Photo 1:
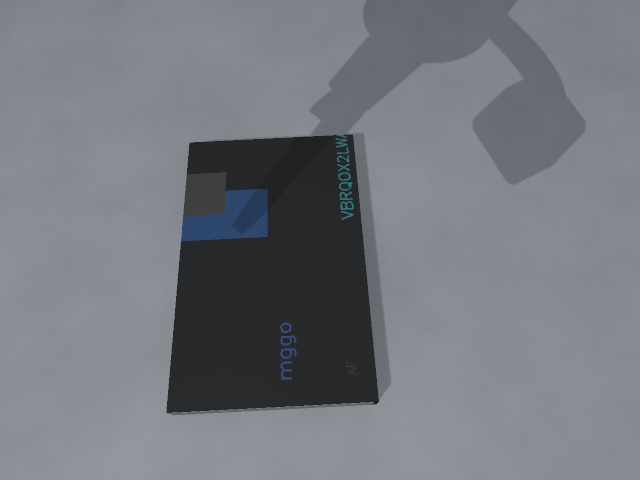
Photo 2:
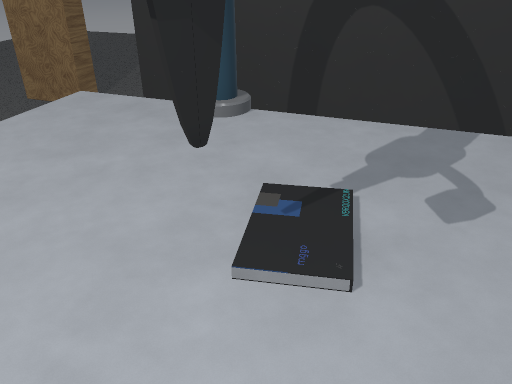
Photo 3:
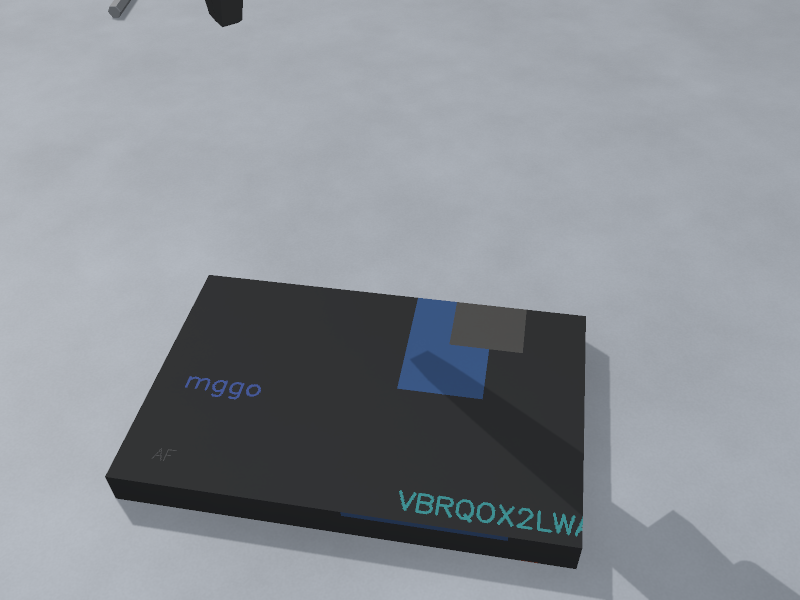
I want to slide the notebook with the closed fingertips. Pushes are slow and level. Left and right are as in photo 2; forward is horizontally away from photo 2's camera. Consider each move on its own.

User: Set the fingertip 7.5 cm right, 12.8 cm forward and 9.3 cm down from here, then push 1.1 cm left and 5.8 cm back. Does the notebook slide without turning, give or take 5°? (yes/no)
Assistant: no

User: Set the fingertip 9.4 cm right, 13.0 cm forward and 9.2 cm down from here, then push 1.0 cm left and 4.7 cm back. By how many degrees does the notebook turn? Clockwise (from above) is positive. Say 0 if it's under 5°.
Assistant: 0

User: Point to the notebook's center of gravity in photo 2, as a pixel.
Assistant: (300, 228)

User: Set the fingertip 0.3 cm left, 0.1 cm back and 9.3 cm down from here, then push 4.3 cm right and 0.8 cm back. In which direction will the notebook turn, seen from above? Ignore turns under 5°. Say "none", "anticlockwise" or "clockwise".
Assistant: anticlockwise

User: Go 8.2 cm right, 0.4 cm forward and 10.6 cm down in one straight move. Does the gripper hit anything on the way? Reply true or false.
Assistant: true

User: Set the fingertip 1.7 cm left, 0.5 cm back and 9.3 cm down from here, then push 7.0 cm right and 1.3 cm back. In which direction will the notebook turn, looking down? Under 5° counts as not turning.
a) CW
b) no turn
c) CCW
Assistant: c

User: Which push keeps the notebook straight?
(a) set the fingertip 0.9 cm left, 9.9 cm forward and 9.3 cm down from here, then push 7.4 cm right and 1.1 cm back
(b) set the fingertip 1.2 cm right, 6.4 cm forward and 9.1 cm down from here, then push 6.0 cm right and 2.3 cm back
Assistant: (b)

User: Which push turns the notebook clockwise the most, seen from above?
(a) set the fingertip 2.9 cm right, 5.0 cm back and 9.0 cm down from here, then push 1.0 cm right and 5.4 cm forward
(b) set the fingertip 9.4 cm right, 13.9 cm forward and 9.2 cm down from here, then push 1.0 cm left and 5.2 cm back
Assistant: (a)
